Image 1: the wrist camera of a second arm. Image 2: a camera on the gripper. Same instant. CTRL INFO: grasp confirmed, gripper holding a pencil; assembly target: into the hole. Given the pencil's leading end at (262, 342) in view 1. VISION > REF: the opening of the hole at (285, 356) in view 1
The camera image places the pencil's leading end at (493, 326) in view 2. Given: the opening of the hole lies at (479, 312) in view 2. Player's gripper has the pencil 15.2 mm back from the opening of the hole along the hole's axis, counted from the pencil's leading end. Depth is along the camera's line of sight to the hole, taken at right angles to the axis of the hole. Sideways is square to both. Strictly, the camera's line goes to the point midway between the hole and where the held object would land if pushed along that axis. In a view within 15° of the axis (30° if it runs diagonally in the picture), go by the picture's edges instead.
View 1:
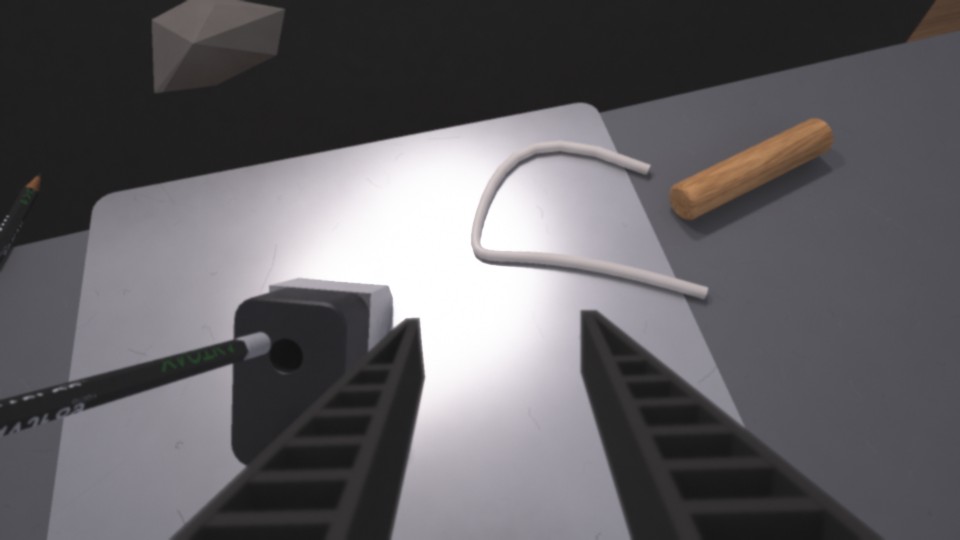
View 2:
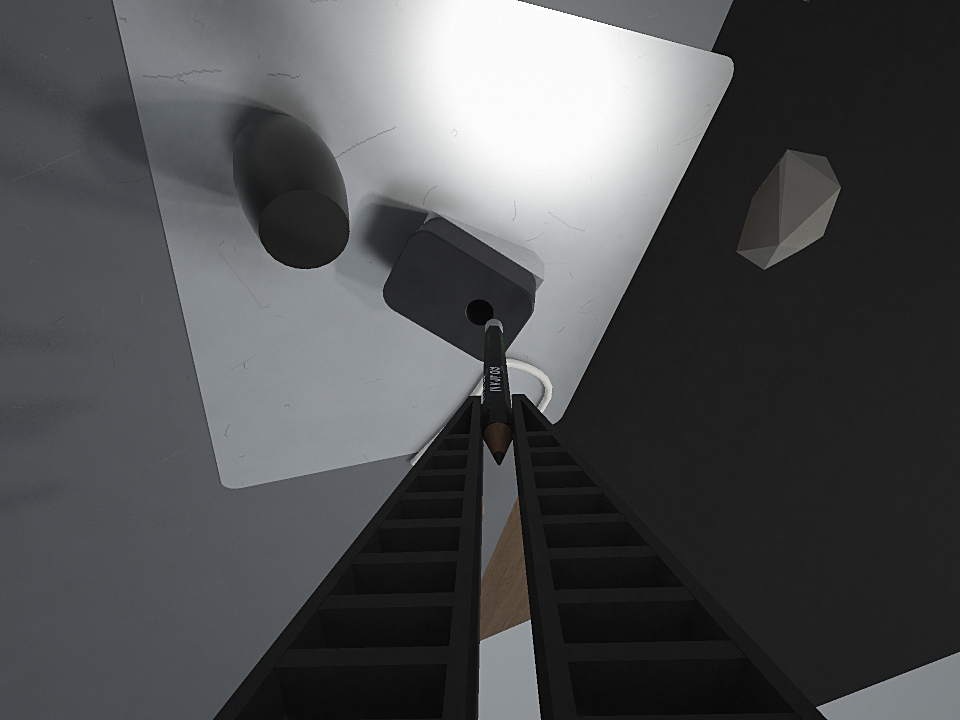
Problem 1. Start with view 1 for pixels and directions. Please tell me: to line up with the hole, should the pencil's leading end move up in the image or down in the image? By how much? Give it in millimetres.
10 mm down
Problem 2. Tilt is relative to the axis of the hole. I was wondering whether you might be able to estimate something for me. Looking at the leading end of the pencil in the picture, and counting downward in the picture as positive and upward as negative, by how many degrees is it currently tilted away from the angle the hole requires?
+7°
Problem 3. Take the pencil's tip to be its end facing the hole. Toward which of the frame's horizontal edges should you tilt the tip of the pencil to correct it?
Toward the top edge
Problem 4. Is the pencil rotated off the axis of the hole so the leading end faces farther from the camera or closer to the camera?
Closer
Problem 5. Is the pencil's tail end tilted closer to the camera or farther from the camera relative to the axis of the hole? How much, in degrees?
10 degrees farther
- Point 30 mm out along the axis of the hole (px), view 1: (253, 374)
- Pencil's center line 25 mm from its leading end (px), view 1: (219, 355)
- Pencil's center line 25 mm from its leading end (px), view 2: (494, 338)
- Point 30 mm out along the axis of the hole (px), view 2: (471, 334)
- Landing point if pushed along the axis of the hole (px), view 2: (496, 316)
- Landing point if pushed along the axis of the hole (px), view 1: (278, 335)
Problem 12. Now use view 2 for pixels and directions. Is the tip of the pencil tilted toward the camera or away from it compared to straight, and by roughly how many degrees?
Away from the camera, 12°
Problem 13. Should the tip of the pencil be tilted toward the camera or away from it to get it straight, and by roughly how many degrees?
Toward the camera, 12°
